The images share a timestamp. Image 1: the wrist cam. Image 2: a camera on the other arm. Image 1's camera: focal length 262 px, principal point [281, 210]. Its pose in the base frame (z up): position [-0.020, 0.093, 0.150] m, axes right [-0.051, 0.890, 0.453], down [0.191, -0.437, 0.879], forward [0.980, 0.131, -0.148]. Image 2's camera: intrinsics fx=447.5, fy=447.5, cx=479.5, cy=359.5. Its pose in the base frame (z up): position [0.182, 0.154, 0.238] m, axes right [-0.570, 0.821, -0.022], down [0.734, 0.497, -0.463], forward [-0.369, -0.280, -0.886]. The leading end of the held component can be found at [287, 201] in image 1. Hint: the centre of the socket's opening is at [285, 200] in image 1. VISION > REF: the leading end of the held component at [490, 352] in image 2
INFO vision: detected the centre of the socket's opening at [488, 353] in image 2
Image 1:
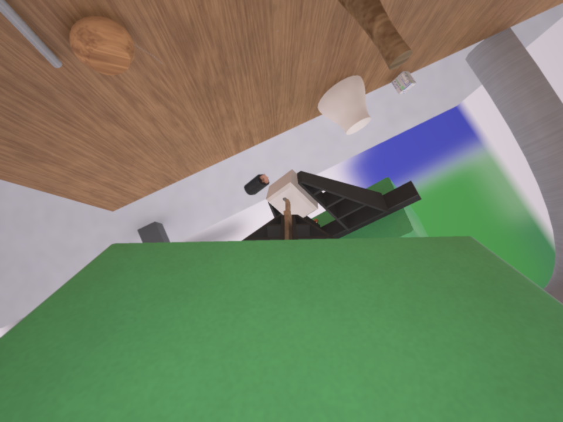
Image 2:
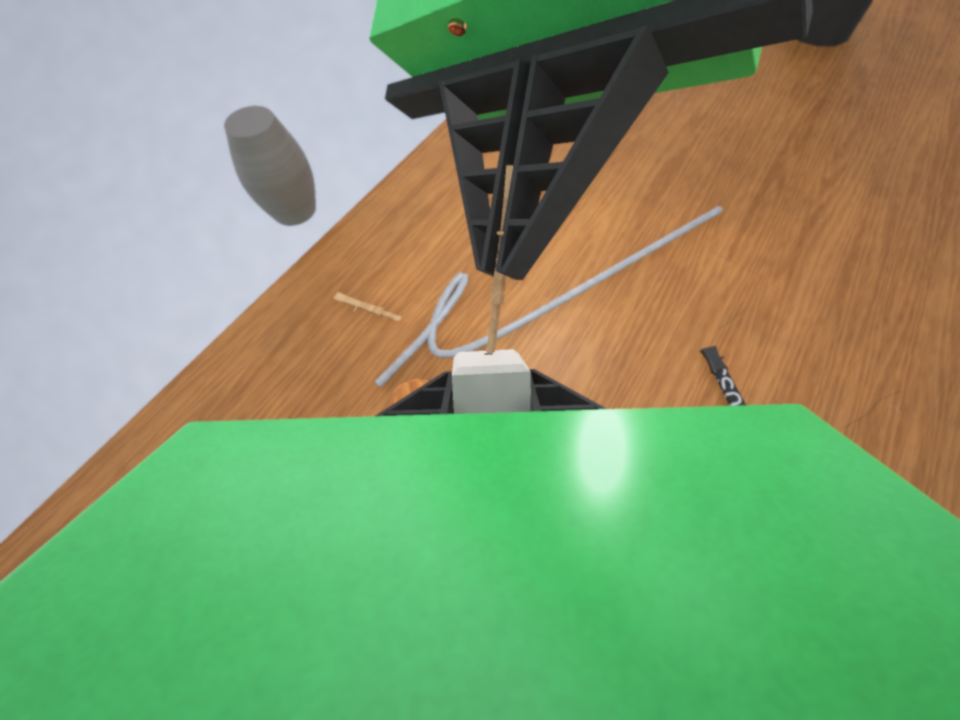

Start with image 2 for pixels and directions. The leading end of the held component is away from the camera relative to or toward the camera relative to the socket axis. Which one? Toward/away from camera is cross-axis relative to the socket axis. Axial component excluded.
Toward
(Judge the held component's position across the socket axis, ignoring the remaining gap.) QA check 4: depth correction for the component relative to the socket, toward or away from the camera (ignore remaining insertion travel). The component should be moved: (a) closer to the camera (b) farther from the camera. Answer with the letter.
b
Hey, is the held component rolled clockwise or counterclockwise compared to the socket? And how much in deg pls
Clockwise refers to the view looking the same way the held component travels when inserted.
Can't tell exactly from this view: probably between 45° clockwise and 9° clockwise. A closer look or another angle would help.
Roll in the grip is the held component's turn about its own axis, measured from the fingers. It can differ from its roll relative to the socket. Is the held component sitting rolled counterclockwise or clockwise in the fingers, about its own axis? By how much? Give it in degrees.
Hard to tell from this view: somewhere between 16° counterclockwise and 53° counterclockwise. I'd look again from closer, or from another side.
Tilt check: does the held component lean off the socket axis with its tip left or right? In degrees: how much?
Left, 9°
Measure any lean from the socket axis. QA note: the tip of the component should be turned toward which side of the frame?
Right
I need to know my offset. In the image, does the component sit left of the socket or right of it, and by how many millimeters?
Right of it, 0.7 mm
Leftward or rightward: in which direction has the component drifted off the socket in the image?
Rightward
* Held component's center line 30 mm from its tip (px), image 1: [288, 231]
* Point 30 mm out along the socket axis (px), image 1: [280, 236]
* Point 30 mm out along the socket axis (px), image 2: [483, 248]
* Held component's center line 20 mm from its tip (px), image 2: [499, 282]
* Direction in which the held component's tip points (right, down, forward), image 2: [-0.12, 0.98, 0.15]
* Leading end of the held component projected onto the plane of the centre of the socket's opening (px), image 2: [490, 354]
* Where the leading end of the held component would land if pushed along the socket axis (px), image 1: [287, 200]
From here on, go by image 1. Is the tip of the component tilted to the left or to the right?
The tip is tilted to the left.
